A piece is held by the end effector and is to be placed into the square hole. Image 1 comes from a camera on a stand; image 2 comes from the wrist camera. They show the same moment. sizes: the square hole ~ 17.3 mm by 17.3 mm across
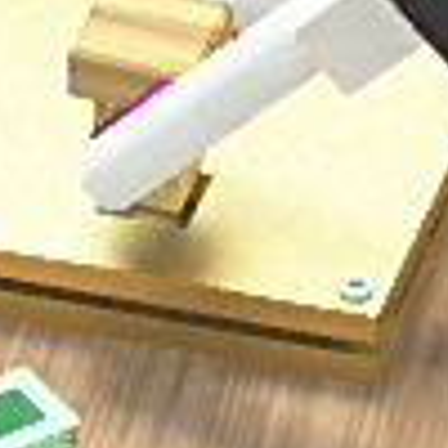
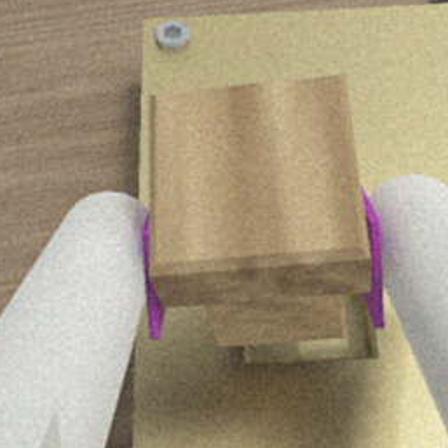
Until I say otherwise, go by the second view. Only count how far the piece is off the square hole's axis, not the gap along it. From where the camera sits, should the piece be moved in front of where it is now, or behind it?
behind

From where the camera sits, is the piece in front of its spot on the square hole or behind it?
in front

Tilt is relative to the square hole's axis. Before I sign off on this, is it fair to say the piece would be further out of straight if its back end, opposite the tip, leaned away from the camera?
No

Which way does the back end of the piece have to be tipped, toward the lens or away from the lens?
Away from the lens

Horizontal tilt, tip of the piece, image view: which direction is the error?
Right

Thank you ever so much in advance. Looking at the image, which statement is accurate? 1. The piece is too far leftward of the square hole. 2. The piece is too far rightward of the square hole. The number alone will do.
1

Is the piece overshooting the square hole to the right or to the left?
left

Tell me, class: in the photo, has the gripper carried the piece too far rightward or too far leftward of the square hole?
It has carried it too far leftward.
